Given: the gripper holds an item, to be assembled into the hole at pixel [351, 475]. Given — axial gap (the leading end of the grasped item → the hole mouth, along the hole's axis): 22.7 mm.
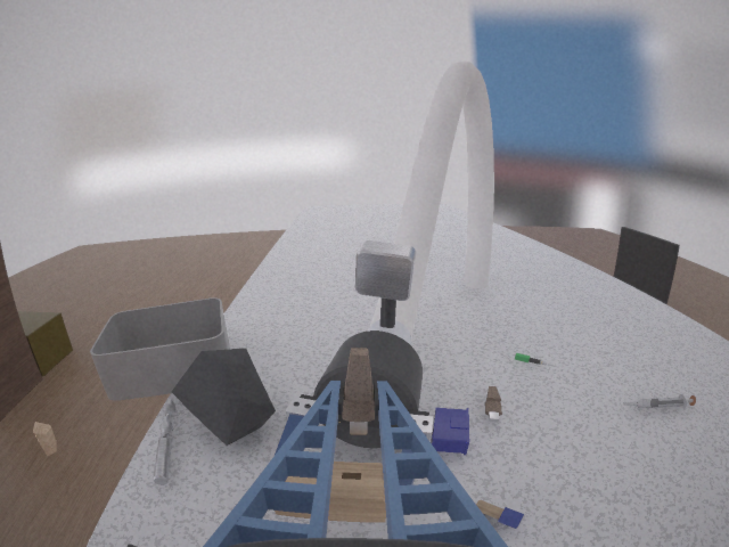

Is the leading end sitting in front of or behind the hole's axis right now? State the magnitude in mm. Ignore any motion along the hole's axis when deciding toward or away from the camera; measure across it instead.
behind, 8.2 mm

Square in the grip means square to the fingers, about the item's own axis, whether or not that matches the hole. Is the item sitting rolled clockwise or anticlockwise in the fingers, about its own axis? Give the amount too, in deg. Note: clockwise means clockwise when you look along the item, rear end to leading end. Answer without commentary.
0°

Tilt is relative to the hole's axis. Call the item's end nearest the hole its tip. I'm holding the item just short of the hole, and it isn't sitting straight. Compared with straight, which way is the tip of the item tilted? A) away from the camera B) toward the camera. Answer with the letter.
A

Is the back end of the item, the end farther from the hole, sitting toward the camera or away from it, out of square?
Toward the camera

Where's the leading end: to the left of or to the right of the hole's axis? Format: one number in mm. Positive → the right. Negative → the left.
3.2

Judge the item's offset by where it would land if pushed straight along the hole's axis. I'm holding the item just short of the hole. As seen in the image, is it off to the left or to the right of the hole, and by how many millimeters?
To the right, 3.2 mm

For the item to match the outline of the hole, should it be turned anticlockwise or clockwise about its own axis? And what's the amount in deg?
clockwise, 2°

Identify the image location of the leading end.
(358, 432)

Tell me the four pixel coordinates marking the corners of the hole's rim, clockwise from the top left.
(342, 472), (361, 473), (361, 479), (341, 478)

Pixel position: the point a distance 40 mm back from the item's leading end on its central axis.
(359, 362)

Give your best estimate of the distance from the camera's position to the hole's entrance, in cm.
18.1 cm

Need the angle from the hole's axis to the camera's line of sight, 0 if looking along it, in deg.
45°

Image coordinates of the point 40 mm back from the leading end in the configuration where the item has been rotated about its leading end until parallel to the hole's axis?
(359, 360)

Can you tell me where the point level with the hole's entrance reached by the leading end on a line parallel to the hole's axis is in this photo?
(357, 465)
